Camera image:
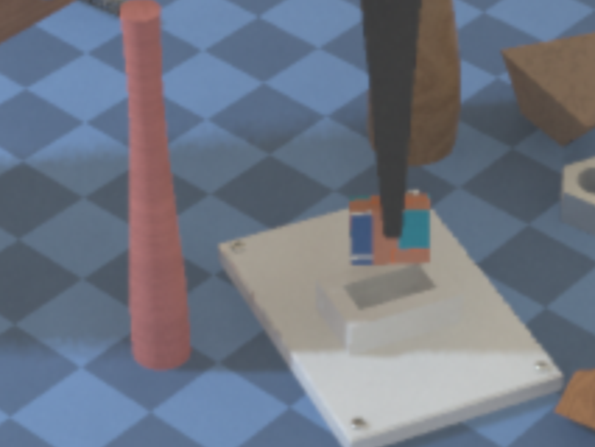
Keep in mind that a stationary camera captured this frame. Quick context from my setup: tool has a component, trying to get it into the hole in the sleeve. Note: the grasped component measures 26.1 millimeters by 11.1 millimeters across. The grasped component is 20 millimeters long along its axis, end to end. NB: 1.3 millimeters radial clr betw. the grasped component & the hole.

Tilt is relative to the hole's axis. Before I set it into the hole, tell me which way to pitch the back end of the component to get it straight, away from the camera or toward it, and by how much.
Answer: Toward the camera by 7°
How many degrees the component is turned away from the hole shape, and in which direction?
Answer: 23° clockwise
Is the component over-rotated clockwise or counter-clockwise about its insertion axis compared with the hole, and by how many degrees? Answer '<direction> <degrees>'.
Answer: clockwise 23
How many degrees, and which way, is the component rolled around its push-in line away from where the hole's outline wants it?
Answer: 23° clockwise.
